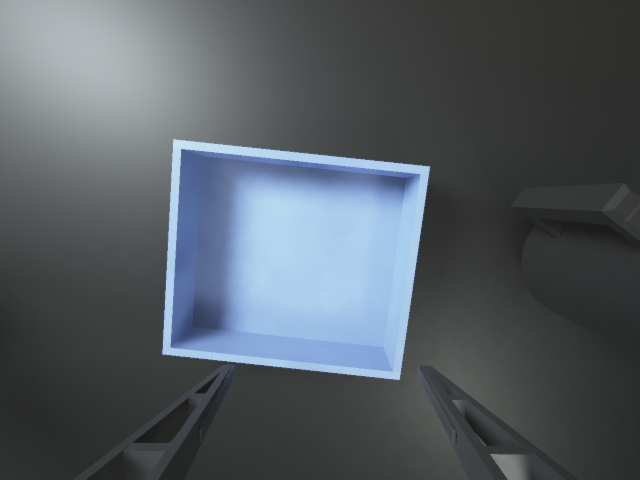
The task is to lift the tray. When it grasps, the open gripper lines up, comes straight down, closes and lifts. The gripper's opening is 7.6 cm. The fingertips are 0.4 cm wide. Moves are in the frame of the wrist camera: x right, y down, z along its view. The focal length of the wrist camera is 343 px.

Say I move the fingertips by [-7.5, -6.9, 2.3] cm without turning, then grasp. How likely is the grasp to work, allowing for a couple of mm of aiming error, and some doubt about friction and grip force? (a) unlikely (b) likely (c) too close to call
a
